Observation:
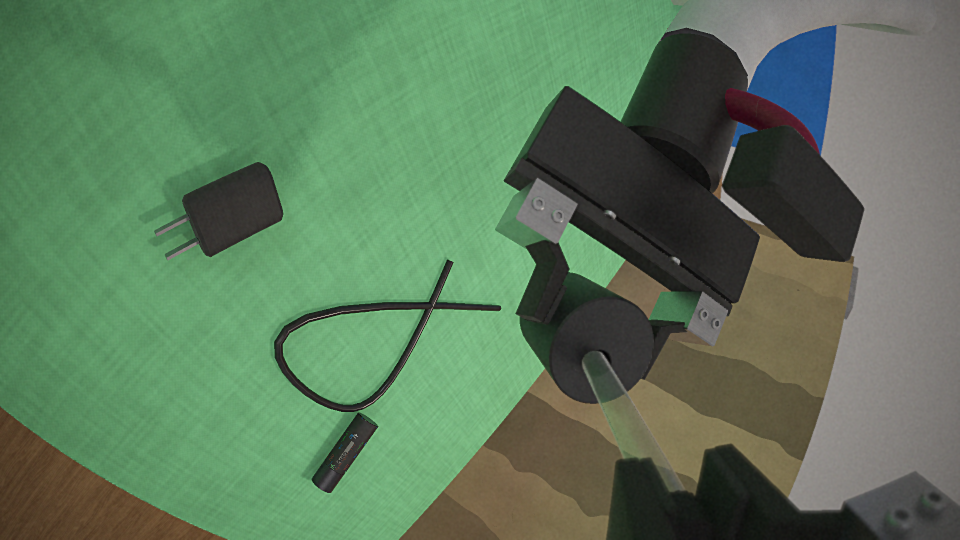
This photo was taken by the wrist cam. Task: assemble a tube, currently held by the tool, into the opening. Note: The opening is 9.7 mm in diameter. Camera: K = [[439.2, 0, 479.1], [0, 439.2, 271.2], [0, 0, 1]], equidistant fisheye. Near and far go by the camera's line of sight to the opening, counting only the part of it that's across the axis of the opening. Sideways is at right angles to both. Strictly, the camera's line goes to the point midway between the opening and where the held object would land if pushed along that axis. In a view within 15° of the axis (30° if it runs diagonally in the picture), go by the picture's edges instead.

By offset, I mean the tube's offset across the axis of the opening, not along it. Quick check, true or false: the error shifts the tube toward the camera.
True

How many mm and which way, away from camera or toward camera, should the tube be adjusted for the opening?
2.7 mm away from the camera.

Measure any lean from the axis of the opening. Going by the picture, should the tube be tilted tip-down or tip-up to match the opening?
tip-down

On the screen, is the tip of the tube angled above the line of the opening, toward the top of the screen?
Yes

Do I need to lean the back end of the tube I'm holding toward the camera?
No.

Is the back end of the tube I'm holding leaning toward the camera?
Yes.

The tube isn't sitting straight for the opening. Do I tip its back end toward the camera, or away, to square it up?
Away
